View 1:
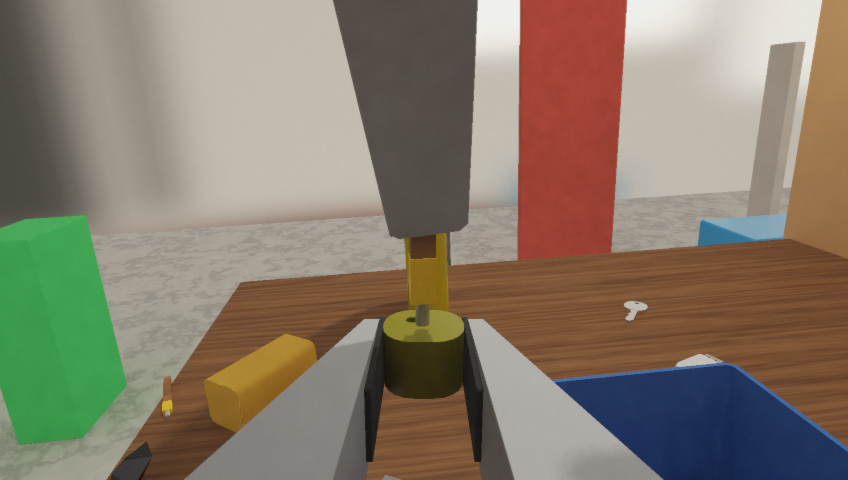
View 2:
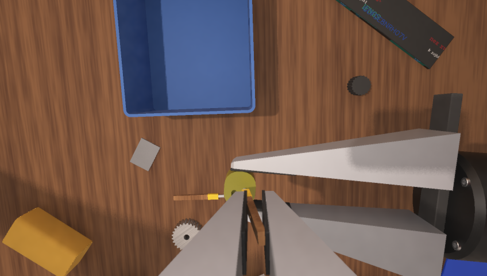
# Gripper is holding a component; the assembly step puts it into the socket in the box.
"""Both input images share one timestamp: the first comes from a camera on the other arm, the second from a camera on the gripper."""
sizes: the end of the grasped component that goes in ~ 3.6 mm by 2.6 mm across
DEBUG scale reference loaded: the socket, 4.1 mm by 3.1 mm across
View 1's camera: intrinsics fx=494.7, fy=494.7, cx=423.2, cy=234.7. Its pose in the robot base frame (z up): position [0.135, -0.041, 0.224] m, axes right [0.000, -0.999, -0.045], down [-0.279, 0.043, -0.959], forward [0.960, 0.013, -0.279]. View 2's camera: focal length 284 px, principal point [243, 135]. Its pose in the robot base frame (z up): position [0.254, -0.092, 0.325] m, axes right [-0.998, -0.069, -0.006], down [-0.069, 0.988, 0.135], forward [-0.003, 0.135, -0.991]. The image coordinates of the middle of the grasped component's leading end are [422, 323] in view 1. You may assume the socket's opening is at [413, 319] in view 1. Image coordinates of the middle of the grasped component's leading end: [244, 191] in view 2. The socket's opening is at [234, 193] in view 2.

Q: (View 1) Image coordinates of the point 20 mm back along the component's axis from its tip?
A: [422, 252]
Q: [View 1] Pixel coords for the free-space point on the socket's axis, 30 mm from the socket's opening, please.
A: [412, 210]
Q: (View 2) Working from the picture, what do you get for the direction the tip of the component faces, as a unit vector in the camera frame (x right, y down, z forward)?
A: [-0.10, -0.10, 0.99]
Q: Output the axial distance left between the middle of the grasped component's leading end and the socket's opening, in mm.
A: 1.7 mm
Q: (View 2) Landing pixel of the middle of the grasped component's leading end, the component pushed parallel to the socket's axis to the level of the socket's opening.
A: [244, 190]
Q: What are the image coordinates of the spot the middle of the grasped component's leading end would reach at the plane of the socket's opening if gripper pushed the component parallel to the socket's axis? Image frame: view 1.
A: [422, 329]
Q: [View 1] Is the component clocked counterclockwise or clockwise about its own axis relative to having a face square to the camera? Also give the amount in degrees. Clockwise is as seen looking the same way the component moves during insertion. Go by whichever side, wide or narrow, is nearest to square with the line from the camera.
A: Unclear from this view: somewhere between 1 deg clockwise and 32 deg counterclockwise. I'd look again from closer, or from another side.
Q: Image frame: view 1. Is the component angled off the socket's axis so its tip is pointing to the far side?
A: yes
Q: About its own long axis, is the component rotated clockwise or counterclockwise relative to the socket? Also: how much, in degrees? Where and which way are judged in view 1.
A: Unclear from this view: probably between 13 deg clockwise and 21 deg counterclockwise. I'd look again from closer, or from another side.
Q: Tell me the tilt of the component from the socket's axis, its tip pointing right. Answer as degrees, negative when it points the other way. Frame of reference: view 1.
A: 0
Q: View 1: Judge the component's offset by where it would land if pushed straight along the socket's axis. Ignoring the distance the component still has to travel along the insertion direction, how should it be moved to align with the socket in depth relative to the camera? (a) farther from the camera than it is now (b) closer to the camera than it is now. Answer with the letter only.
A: a
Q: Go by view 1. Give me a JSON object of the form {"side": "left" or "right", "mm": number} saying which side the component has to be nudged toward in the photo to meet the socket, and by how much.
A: {"side": "left", "mm": 2.3}
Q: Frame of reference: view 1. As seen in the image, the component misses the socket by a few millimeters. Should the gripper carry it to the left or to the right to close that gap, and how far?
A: To the left, 2.3 mm
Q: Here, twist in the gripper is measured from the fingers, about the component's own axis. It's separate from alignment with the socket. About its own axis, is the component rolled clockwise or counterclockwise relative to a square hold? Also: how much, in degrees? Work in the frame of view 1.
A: Hard to tell from this view: probably between 24 deg clockwise and 9 deg counterclockwise. I'd look again from closer, or from another side.
